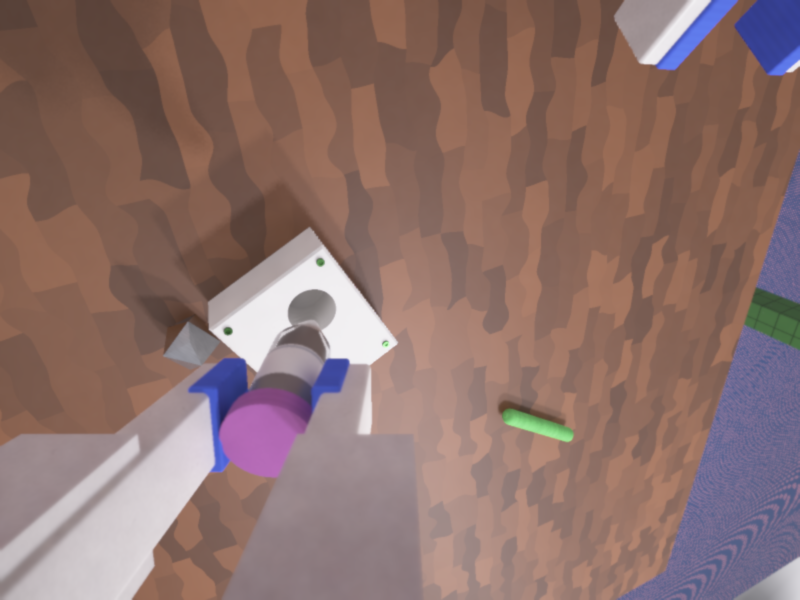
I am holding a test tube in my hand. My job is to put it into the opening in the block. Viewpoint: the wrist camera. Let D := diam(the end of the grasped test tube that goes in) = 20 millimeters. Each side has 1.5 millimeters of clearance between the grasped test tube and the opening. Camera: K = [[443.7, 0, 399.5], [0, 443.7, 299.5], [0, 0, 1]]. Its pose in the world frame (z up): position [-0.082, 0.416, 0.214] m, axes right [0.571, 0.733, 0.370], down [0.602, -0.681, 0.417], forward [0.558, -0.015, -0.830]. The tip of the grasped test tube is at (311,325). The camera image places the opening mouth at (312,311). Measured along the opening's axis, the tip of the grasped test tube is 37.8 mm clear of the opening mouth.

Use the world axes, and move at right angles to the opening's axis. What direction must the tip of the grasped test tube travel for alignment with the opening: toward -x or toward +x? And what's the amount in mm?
+x, 15.5 mm

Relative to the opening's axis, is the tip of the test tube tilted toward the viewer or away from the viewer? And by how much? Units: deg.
Away, 7.7°

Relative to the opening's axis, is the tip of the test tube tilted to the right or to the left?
Right
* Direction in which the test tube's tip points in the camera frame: [0.00, -0.43, 0.90]

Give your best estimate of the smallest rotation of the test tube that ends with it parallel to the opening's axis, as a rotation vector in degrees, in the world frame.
[-16, 14, 0]

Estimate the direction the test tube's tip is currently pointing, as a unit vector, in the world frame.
[0.25, 0.28, -0.93]

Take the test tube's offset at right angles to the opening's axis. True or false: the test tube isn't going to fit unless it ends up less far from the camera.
False

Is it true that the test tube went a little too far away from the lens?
No
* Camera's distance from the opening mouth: 21.1 cm
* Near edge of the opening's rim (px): (303,291)
